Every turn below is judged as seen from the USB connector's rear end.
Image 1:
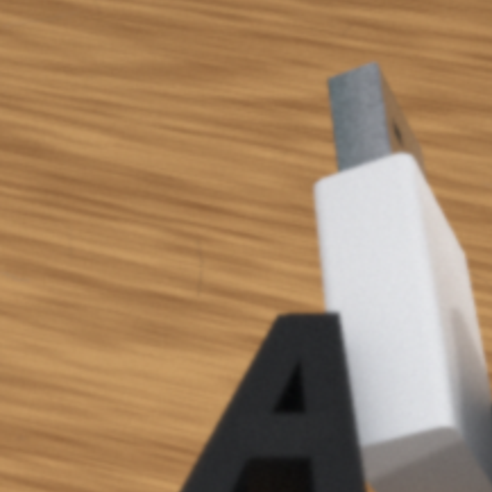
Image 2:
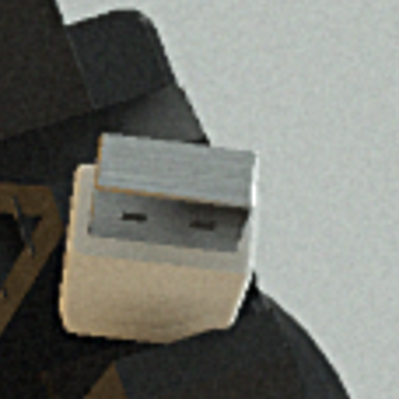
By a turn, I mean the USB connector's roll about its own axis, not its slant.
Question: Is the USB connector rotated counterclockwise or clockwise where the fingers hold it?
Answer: counterclockwise
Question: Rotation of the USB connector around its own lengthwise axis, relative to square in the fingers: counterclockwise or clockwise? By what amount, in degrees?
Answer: counterclockwise, 26°
